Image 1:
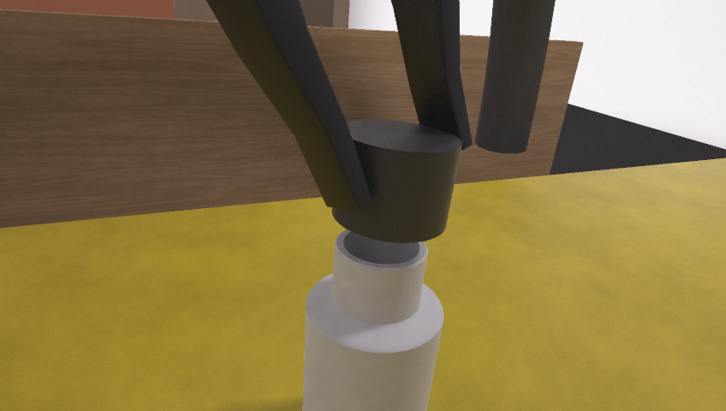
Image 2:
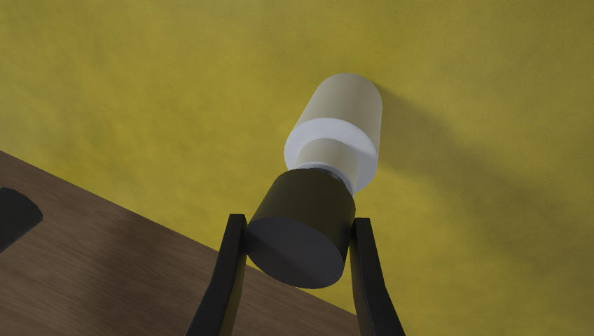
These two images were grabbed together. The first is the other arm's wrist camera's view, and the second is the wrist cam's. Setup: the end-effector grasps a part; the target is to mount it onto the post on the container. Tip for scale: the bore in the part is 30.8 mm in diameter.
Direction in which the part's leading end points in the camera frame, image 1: [-0.11, 0.92, 0.39]
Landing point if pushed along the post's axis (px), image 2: (316, 189)
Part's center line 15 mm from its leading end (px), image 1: (395, 169)
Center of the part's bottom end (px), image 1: (388, 216)
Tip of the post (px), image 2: (319, 190)
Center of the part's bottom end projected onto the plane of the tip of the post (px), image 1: (385, 243)
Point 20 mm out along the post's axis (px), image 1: (387, 183)

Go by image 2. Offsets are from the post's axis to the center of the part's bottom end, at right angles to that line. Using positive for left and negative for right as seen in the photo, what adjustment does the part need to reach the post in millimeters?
-1.3 mm

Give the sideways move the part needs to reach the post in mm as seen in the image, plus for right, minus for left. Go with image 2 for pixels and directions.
+1.3 mm
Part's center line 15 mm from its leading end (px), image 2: (300, 232)
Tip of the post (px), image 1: (381, 243)
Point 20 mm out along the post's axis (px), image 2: (308, 225)
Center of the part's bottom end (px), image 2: (311, 204)

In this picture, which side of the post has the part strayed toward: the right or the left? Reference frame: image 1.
It has strayed toward the right.

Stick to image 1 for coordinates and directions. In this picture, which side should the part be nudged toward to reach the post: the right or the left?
It should be nudged toward the left.
